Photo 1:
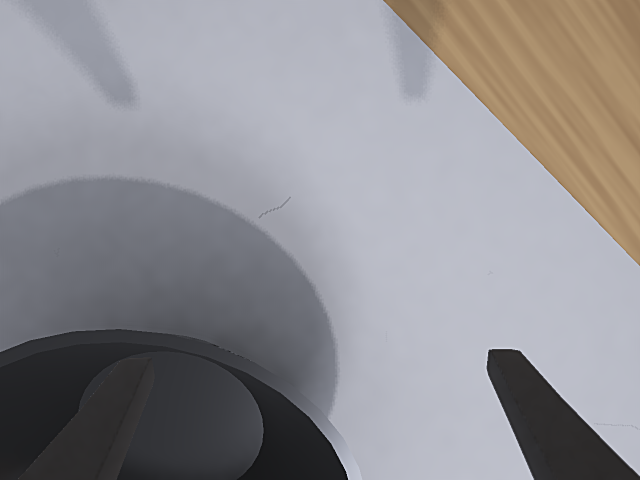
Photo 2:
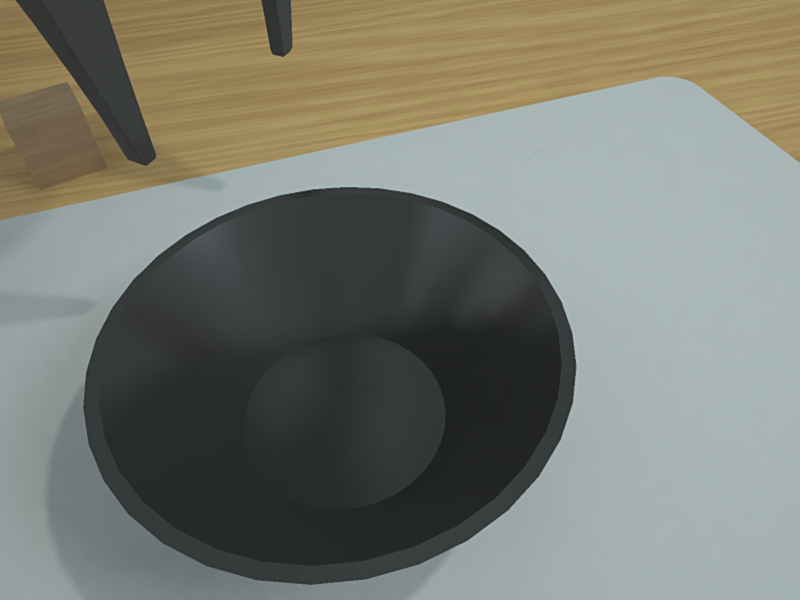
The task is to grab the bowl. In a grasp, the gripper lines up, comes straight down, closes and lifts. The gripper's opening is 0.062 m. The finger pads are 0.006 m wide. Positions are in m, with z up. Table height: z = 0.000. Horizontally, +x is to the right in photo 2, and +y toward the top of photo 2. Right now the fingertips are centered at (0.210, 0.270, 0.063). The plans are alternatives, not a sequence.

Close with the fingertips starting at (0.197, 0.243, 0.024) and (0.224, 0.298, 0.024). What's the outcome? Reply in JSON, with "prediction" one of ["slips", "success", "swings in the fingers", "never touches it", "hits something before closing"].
{"prediction": "never touches it"}

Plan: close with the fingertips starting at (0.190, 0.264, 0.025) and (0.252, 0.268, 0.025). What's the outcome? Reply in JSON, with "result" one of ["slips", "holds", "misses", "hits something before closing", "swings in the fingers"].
{"result": "misses"}
